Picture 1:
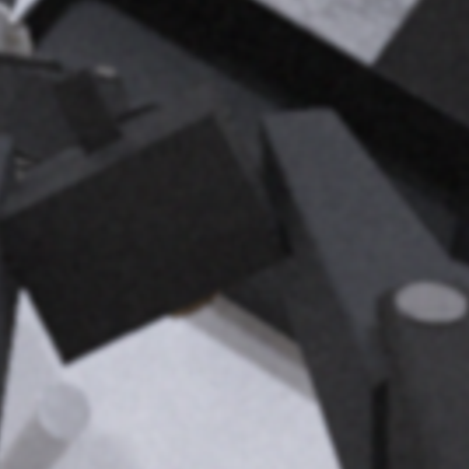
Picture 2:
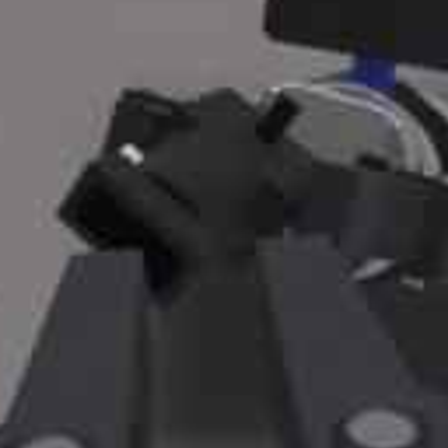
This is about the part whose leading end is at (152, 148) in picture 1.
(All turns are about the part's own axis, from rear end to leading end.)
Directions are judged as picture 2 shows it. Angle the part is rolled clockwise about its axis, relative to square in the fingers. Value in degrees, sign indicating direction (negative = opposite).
23

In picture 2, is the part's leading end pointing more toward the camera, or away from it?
toward
